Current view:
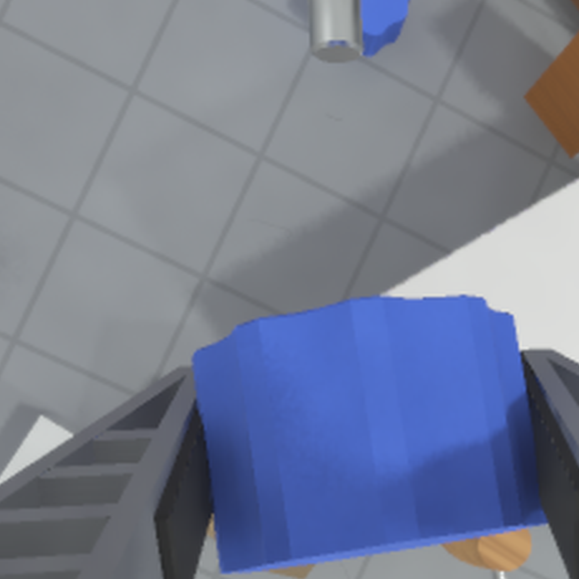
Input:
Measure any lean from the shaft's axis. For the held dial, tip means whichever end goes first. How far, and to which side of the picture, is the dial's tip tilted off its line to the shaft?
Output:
5.2° to the left
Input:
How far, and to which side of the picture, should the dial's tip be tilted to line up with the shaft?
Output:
5.2° to the right
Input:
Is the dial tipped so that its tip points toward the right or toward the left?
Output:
Its tip points toward the left.
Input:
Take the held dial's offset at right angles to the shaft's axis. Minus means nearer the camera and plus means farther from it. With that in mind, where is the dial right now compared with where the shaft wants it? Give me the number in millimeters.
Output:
-1.2 mm
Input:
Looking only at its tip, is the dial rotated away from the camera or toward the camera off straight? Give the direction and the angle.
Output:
Away from the camera, 7.4°
